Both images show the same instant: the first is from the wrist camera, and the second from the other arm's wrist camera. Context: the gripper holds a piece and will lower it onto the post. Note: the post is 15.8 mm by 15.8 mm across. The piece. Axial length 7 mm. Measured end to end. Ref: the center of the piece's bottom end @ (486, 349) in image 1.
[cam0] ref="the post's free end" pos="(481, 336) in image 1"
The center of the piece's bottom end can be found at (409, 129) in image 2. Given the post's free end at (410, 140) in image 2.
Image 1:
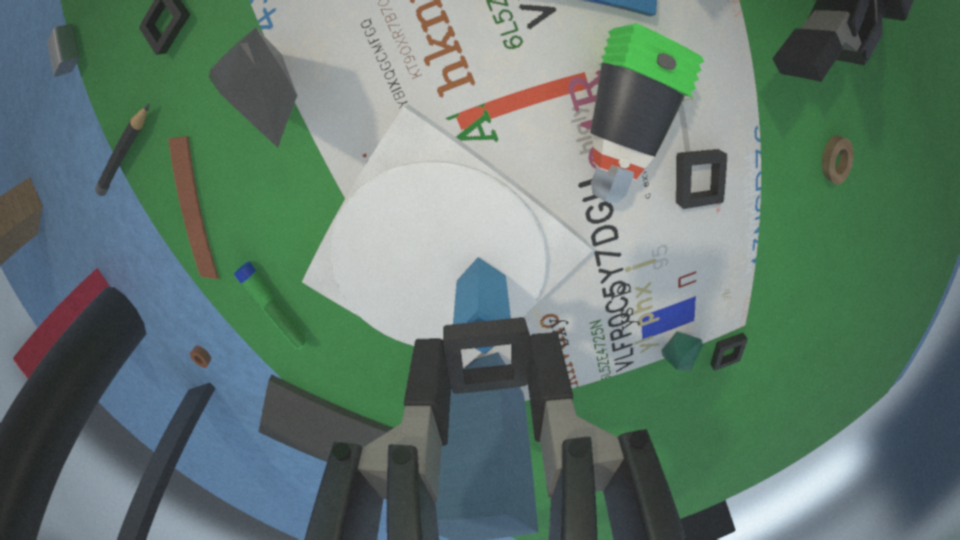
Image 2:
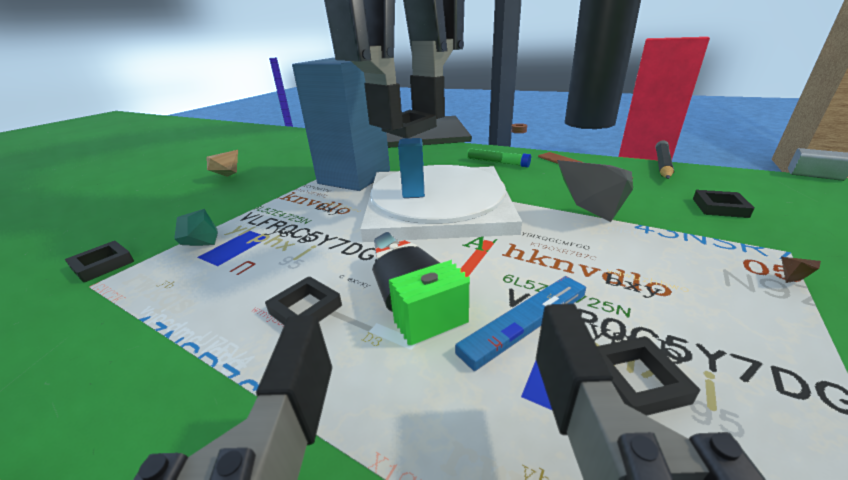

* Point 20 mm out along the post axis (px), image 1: (482, 379)
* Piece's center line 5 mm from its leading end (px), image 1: (487, 360)
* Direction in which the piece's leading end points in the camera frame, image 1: [-0.09, -0.52, 0.85]
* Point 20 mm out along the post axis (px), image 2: (408, 109)
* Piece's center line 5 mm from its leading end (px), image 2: (408, 121)
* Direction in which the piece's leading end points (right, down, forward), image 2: [0.09, 0.81, 0.57]
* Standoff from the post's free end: 0.84 cm
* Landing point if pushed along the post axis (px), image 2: (410, 141)
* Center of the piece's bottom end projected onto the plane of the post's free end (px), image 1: (485, 333)
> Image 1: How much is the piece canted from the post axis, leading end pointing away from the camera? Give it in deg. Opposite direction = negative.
2
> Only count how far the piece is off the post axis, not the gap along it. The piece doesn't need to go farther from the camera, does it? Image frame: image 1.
Yes, it does.
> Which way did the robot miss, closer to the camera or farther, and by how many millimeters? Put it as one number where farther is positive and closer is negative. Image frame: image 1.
-1.5 mm
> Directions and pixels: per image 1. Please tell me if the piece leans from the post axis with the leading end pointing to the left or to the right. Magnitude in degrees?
Left, 5°
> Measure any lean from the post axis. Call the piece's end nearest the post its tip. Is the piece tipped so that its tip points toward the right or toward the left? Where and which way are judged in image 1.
Its tip points toward the left.
